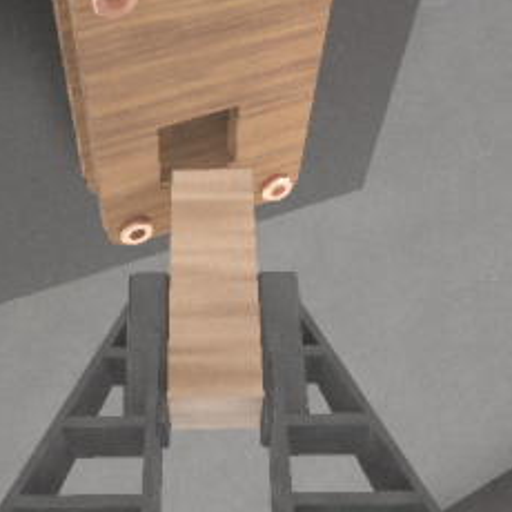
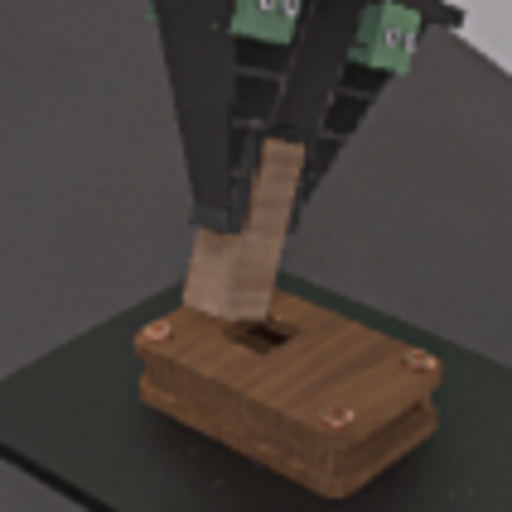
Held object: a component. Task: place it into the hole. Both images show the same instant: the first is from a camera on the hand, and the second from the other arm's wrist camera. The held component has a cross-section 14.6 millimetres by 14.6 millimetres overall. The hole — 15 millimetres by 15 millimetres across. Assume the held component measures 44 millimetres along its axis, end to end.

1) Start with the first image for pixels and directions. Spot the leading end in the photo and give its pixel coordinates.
[212, 193]
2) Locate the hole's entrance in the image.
[198, 146]
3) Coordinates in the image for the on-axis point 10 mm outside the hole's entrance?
[220, 186]
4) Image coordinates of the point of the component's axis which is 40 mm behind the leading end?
[215, 391]
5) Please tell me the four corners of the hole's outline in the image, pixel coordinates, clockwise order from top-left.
[158, 128], [239, 106], [234, 162], [161, 184]
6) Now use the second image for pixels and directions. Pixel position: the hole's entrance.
[261, 332]
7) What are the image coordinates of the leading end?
[224, 309]
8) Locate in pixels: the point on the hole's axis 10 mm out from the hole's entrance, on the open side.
[260, 297]
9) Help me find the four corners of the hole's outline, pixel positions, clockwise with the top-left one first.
[217, 334], [258, 310], [305, 330], [263, 355]
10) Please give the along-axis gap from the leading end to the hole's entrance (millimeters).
3.2 mm
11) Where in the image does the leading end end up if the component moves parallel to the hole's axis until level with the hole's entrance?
[224, 320]
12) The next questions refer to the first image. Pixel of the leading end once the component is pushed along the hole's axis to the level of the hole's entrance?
[205, 181]
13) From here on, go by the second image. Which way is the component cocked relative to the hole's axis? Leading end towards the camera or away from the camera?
Towards
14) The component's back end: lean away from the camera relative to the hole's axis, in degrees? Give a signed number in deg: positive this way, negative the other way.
17.5
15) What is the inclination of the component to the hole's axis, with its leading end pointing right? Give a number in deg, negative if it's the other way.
-13.0
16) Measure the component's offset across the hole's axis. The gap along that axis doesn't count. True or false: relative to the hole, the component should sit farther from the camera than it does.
False
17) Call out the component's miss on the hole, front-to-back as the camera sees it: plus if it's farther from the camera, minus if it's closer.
+6.0 mm
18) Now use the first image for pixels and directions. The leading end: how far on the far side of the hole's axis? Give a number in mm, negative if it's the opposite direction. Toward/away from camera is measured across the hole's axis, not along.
10.5
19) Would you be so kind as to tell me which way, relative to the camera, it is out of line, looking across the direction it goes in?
Away from the camera
